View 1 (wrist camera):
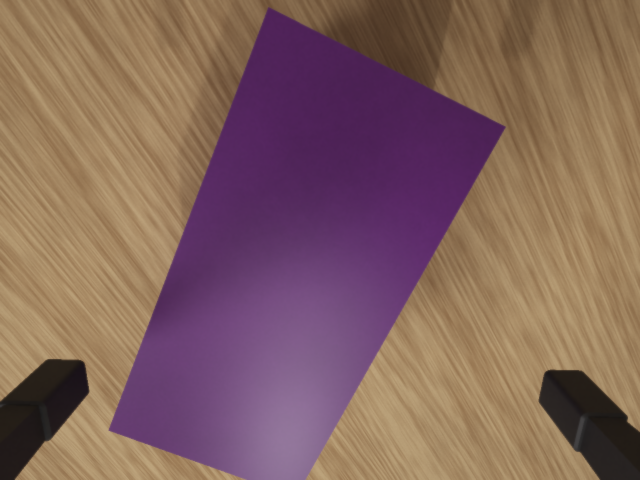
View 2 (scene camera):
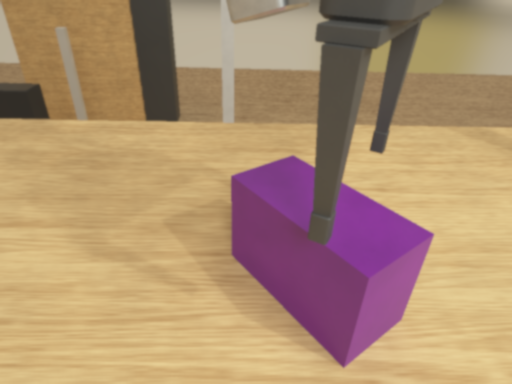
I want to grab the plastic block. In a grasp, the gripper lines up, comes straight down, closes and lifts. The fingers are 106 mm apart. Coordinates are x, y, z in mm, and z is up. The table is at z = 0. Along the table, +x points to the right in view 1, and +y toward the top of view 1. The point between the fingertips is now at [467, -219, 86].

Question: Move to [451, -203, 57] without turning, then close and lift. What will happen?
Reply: It's held firmly, and lifts cleanly.

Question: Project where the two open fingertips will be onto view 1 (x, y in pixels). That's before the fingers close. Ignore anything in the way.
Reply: [74, 268] and [440, 276]

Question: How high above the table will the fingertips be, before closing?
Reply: 57 mm
